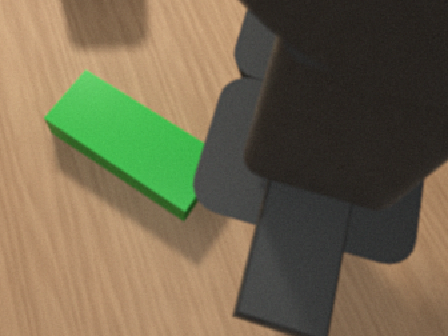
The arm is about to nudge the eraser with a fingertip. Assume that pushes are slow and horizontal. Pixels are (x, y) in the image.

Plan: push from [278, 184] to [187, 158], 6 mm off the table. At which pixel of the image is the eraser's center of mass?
[133, 143]

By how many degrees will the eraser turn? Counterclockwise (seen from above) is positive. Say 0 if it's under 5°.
0
